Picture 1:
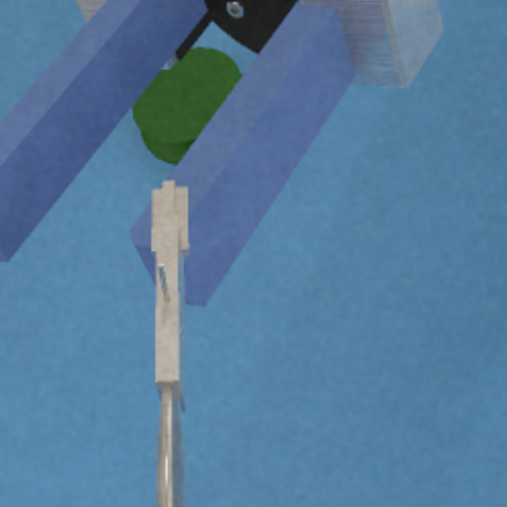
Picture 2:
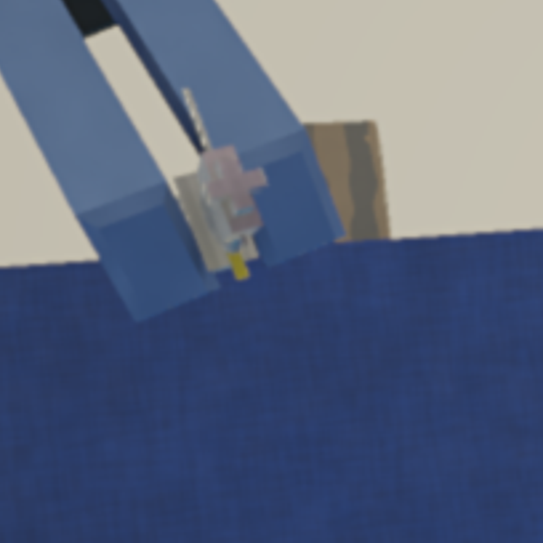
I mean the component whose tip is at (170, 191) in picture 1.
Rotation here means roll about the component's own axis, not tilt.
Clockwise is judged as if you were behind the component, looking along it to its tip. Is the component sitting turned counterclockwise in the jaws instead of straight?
Yes
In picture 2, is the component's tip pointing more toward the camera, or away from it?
Toward
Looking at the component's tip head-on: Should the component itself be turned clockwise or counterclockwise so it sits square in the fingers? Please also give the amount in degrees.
Counterclockwise, 7 degrees
